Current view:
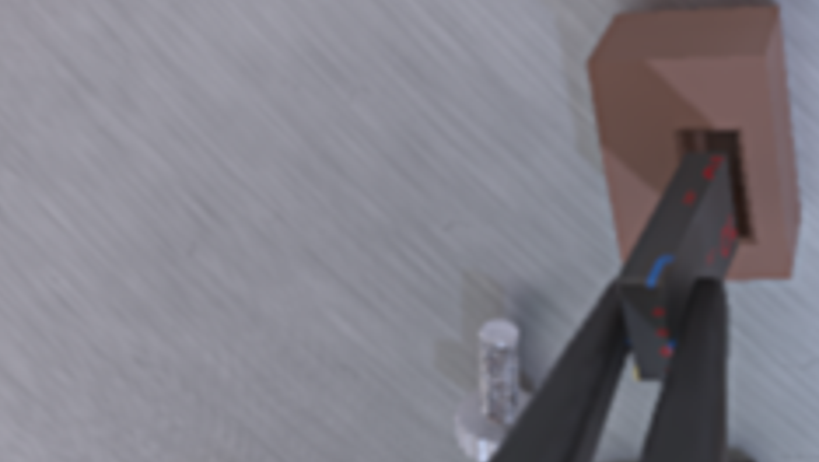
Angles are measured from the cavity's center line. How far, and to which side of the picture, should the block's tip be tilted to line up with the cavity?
5° to the left
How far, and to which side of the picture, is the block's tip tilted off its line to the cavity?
5° to the right
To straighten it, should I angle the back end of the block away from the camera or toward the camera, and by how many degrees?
Toward the camera, 2 degrees
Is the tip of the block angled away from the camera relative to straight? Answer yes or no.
no
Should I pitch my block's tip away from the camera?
Yes.
